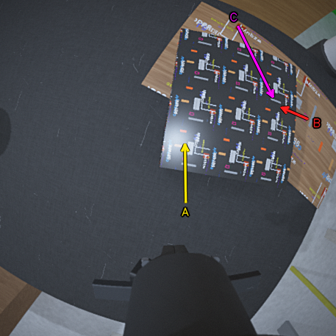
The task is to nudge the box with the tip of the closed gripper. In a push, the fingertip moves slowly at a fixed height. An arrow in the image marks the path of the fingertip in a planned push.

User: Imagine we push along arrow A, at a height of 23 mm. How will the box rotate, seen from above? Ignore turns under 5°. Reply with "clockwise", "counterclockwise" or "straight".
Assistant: clockwise
